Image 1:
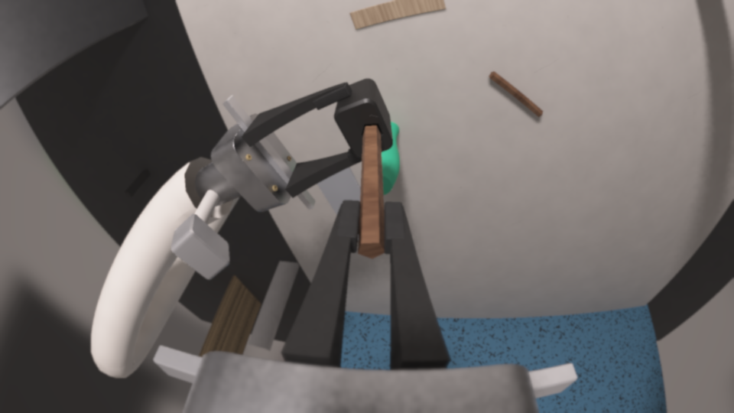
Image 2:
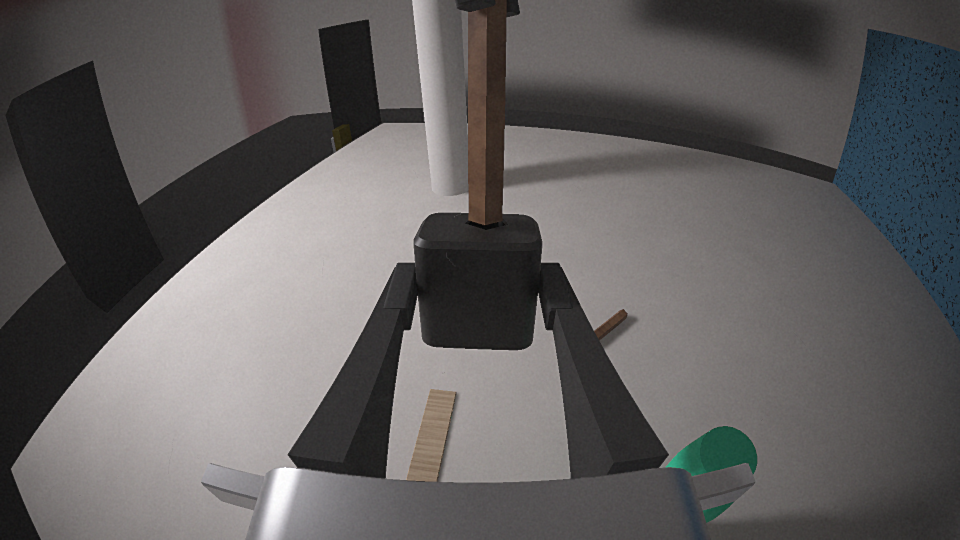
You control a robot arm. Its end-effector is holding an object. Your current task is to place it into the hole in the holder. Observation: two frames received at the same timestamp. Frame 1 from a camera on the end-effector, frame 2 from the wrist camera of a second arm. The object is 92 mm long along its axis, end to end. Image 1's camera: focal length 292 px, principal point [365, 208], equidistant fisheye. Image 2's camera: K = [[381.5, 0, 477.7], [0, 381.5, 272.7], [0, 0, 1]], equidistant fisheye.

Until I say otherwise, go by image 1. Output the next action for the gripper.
It's lined up and straight, so push it straight in.
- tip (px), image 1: [371, 132]
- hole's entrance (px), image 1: [372, 132]
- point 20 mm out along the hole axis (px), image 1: [372, 149]
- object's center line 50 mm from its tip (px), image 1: [371, 182]
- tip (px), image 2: [485, 218]
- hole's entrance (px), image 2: [486, 221]
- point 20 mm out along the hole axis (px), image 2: [487, 163]
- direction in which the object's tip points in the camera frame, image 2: [0.00, 0.88, 0.48]
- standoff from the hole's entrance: 1 mm
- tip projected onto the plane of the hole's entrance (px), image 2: [485, 221]
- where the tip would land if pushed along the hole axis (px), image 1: [371, 131]
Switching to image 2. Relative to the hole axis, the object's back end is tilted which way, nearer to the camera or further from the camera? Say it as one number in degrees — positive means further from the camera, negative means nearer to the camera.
0
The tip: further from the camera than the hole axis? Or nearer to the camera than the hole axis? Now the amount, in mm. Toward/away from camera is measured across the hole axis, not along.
0 mm
